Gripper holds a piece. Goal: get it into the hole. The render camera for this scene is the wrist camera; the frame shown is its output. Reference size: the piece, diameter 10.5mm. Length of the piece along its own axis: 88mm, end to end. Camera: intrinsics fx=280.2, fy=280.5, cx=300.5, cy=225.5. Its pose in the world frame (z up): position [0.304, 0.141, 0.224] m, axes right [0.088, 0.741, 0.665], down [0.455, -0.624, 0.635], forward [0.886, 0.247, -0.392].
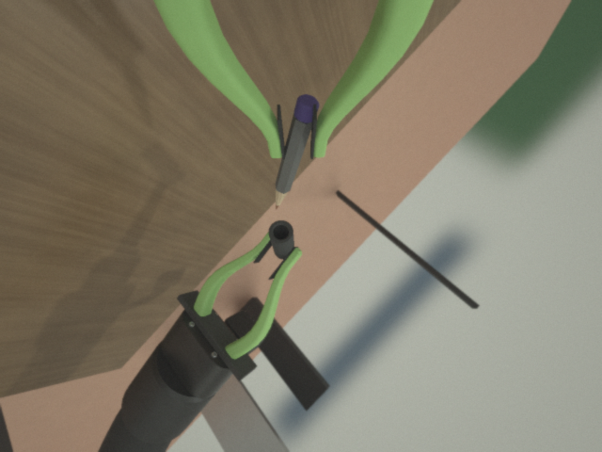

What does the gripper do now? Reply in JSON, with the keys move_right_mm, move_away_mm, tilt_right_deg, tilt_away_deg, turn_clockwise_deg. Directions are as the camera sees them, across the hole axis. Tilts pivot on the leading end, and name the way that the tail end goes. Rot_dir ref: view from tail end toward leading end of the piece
{"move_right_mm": 0.2, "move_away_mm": -14.1, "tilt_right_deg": -16, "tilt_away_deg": -6, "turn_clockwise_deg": 0}
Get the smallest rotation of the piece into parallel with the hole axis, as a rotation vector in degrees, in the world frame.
[2, -3, 16]
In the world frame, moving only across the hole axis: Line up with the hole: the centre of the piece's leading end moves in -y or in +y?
-y
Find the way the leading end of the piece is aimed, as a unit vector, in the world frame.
[0.94, -0.29, -0.17]
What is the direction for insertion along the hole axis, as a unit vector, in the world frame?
[0.99, 0.00, -0.13]
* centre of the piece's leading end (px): (276, 208)
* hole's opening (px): (280, 231)
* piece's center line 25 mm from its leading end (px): (282, 187)
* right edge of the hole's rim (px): (288, 230)
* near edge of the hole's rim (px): (282, 238)
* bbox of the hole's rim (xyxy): [273, 224, 288, 238]
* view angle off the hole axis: 21°
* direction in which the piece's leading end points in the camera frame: [-0.24, 0.50, 0.83]
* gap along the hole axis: 8.8 mm
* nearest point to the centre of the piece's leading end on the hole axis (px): (280, 227)
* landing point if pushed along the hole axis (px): (277, 213)
